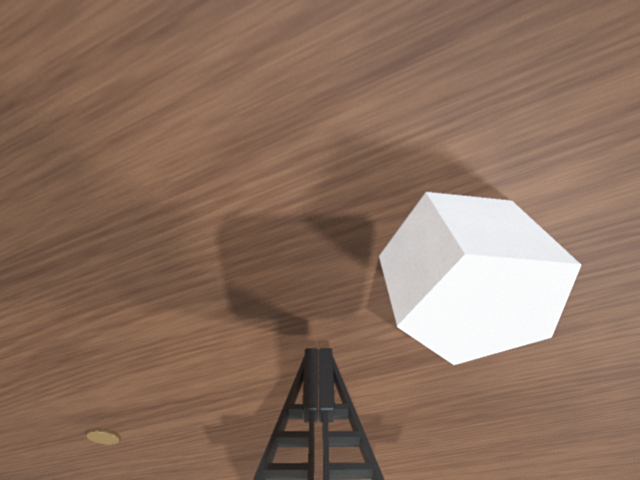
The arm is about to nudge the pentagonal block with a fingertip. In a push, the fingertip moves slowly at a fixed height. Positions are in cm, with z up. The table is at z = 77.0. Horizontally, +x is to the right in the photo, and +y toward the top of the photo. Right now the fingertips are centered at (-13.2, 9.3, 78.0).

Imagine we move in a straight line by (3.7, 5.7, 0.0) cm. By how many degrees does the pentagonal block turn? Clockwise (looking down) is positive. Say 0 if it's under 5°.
25
